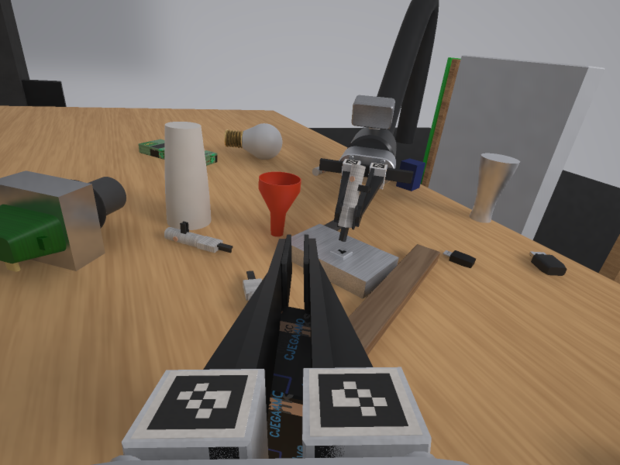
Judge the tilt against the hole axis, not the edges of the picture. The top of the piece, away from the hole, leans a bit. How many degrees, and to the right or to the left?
4° to the right

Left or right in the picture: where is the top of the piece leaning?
Right

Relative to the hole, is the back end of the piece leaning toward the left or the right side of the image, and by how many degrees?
Toward the right side, 4 degrees

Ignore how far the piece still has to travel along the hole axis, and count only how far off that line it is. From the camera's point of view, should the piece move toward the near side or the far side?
Toward the near side.

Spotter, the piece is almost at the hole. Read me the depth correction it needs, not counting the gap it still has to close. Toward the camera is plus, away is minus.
+10.8 mm

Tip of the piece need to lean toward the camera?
No

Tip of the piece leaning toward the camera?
Yes
